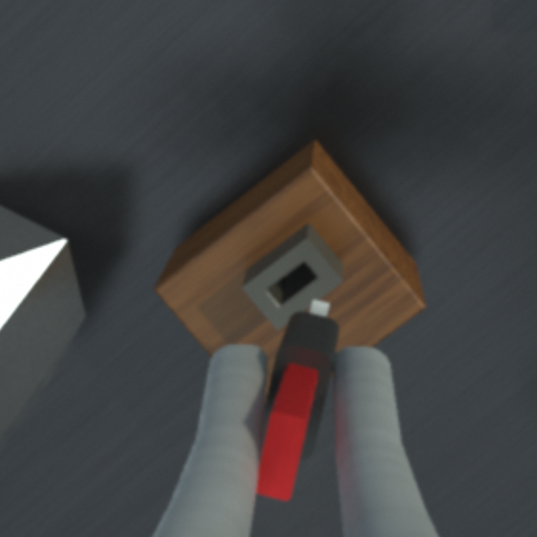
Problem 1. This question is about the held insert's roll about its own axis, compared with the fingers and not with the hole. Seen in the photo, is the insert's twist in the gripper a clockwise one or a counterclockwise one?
It's a clockwise twist.
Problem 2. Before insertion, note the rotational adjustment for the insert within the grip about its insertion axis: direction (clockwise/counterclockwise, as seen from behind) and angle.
Counterclockwise, 11.1°
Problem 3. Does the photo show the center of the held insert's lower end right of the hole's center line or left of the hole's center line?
Right
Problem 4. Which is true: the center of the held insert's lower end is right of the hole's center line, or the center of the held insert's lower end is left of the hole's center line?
Right
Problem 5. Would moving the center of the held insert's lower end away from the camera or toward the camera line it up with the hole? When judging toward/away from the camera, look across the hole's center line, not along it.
Toward
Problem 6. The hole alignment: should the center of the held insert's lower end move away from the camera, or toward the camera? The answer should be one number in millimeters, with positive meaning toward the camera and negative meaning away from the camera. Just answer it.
1.3
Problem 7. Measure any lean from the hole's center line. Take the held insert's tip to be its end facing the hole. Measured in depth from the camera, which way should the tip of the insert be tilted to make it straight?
Toward the camera
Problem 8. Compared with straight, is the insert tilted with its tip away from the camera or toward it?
It's tilted with its tip away from the camera.
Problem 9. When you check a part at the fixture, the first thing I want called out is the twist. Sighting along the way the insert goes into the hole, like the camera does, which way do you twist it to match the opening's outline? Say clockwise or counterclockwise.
clockwise
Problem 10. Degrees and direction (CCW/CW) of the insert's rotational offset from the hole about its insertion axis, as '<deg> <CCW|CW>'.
39.4 CCW
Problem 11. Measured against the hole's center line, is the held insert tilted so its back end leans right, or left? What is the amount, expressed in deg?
Left, 4.0°
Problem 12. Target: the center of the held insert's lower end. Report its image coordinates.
[316, 322]
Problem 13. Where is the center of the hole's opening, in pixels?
[292, 284]
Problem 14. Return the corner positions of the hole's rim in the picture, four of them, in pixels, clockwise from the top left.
[266, 290], [304, 262], [317, 278], [280, 306]
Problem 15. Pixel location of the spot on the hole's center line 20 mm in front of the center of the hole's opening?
[285, 334]
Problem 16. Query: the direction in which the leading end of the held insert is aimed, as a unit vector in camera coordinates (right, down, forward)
[0.10, -0.08, 0.99]
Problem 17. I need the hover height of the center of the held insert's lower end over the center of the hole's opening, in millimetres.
11.2 mm
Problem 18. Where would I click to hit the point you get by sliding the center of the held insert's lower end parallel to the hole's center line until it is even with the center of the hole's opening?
[318, 295]
